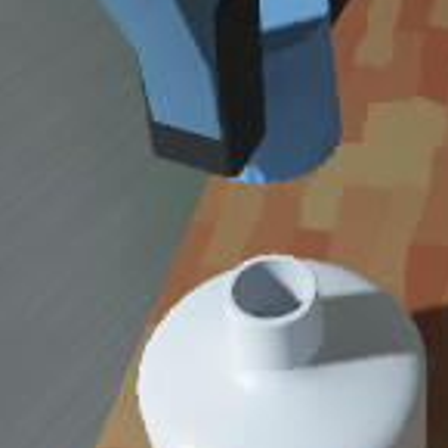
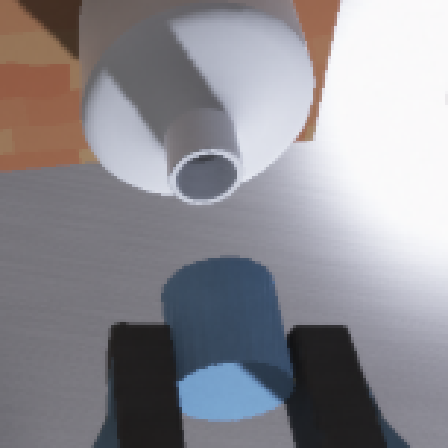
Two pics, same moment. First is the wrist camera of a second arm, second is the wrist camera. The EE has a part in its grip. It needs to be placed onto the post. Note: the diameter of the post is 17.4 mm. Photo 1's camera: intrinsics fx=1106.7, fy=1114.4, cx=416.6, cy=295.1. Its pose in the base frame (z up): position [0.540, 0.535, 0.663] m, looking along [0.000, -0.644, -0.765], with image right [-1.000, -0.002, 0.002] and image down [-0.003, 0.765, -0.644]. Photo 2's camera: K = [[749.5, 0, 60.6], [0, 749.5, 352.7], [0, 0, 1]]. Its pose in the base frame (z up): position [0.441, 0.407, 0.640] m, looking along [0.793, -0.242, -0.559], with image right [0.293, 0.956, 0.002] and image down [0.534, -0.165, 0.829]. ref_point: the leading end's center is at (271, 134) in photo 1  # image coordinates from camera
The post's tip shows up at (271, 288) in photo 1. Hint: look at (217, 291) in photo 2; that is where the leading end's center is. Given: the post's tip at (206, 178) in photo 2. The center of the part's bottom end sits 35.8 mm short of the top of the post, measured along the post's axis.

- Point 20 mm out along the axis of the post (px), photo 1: (259, 210)
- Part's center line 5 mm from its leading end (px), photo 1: (267, 110)
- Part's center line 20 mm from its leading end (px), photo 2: (229, 377)
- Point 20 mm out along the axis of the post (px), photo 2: (216, 242)
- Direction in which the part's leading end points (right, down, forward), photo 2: [0.00, -0.85, 0.53]
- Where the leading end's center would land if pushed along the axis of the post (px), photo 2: (198, 168)
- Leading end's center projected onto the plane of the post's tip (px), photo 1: (290, 283)

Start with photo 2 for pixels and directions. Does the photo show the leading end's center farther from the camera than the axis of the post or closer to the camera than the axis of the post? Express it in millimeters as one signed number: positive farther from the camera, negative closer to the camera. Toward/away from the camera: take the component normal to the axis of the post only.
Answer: -3.5

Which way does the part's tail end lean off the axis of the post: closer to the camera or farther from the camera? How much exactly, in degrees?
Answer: Farther, 2°
